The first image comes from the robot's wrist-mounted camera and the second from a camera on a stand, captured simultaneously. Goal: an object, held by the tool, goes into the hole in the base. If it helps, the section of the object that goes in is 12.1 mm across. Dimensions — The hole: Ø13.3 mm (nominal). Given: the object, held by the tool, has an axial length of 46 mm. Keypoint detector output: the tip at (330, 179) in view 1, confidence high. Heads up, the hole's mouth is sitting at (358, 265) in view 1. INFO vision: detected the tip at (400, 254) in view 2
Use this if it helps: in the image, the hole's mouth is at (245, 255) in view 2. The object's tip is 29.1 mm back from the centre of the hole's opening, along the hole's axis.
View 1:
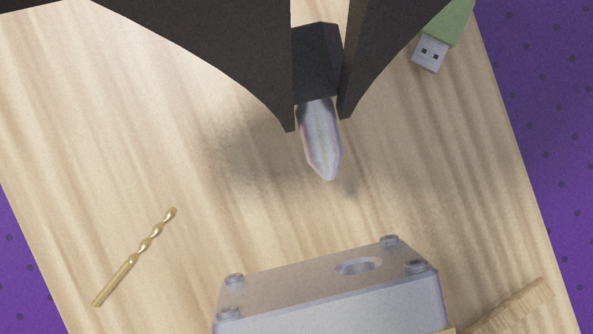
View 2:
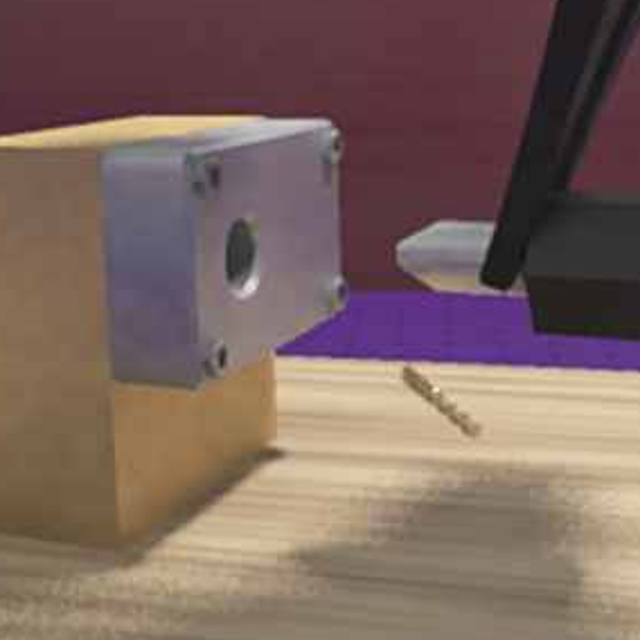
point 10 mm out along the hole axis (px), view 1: (351, 235)
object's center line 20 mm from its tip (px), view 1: (316, 116)

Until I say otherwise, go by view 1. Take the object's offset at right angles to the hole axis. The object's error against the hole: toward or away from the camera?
Toward

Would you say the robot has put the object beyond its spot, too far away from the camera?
No
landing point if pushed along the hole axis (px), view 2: (250, 247)
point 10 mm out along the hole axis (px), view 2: (294, 257)
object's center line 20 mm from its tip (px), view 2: (512, 259)
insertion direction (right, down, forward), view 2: [-0.91, -0.03, 0.41]
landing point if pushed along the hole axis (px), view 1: (350, 268)

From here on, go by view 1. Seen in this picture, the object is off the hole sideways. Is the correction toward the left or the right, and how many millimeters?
Toward the right, 2.4 mm

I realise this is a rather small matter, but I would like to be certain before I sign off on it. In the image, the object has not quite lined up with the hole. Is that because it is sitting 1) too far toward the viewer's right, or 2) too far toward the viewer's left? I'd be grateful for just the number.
2
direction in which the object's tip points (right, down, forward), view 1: [0.23, 0.97, 0.10]
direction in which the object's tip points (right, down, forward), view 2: [-0.91, -0.03, 0.41]
